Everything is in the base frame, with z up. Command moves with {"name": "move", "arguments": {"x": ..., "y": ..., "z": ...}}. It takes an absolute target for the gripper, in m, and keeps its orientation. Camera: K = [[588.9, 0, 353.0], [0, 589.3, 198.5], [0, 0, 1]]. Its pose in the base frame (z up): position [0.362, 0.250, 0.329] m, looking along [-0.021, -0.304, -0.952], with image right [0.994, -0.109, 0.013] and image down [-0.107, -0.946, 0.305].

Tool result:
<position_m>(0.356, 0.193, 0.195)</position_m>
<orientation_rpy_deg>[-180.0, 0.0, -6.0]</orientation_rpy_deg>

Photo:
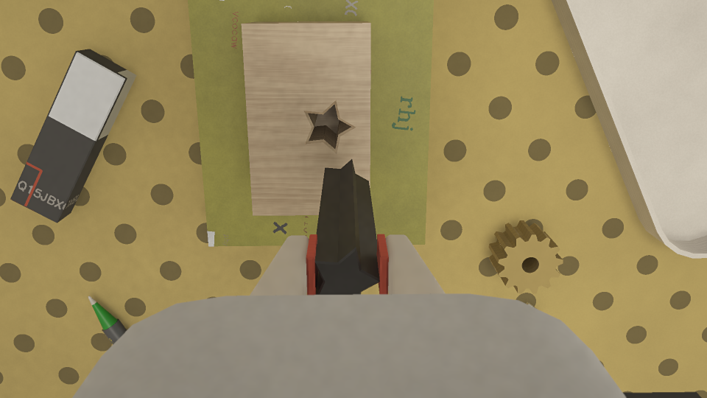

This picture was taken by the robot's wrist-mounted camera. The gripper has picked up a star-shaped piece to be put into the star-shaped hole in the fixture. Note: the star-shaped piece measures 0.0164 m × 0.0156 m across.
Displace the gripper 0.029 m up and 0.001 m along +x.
{"name": "move", "arguments": {"x": 0.357, "y": 0.193, "z": 0.224}}
